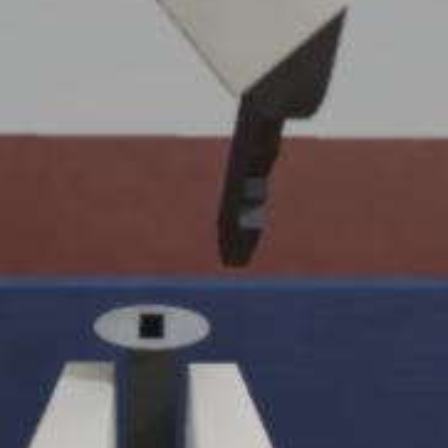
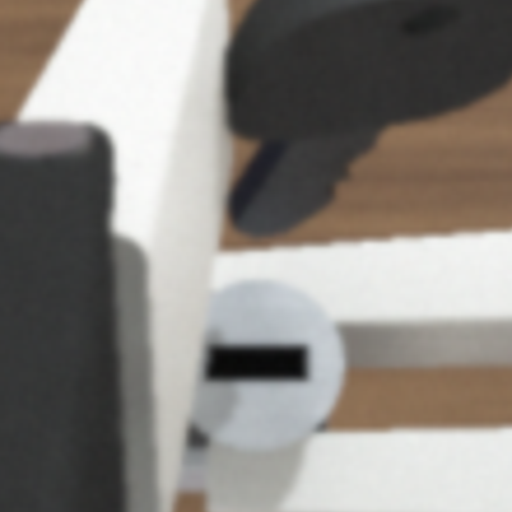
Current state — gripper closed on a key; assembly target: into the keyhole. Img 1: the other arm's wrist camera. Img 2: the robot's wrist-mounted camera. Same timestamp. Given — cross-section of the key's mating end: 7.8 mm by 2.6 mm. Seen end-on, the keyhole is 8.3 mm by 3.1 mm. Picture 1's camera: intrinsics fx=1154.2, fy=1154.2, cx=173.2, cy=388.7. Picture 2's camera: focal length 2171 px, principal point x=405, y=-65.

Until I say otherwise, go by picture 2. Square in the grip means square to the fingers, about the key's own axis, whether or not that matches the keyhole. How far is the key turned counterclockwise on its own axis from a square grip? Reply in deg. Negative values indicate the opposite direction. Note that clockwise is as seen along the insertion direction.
+16

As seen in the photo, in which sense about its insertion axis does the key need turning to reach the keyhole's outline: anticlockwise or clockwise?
clockwise

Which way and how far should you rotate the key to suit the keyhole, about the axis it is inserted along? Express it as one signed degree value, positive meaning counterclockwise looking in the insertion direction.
-15°

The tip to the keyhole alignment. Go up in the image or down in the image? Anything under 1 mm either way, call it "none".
Down

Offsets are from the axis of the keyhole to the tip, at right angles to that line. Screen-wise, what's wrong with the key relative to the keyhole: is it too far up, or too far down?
It's too far up on the screen.

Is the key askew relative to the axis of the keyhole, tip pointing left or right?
Left

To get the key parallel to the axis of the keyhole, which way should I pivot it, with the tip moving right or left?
Right

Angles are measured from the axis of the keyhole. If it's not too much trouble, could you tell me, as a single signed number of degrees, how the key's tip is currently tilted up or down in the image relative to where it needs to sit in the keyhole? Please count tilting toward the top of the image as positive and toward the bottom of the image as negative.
-7°
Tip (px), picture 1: x=232, y=261
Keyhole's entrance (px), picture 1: x=151, y=326
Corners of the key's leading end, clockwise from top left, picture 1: x=219, y=256, x=240, y=256, x=245, y=267, x=224, y=267
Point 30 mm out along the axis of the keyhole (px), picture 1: x=154, y=70
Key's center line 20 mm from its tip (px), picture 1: x=264, y=102
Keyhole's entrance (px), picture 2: x=257, y=363
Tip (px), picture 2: x=266, y=221
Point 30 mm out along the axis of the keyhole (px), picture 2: x=273, y=267
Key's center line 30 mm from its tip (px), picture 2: x=383, y=51
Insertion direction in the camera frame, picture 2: [-0.10, 0.40, 0.91]
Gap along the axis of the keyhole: 8.3 mm
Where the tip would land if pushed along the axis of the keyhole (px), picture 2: x=262, y=249
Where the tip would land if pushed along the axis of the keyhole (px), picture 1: x=229, y=327

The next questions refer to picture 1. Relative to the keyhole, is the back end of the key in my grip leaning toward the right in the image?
Yes
